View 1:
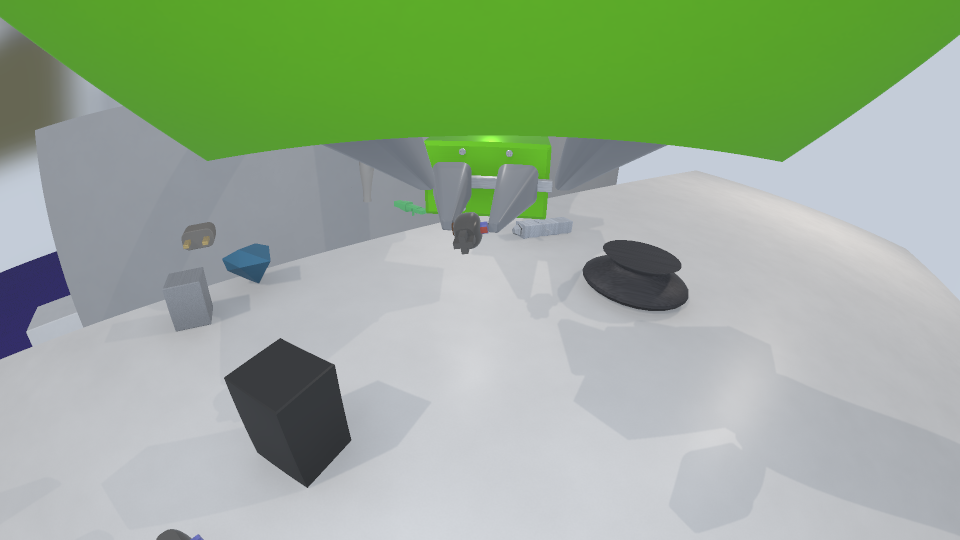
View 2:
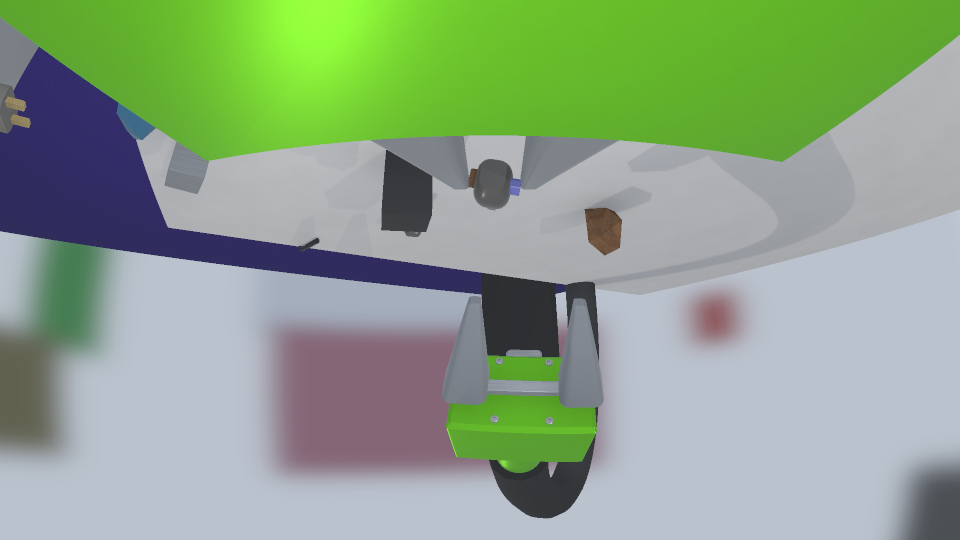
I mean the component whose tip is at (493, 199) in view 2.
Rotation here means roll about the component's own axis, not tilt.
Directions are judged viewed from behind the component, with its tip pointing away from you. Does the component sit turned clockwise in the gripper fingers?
yes
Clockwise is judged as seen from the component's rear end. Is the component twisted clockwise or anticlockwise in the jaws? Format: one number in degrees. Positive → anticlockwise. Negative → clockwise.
-10
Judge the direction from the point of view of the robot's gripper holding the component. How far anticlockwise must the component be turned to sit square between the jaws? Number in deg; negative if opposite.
+10
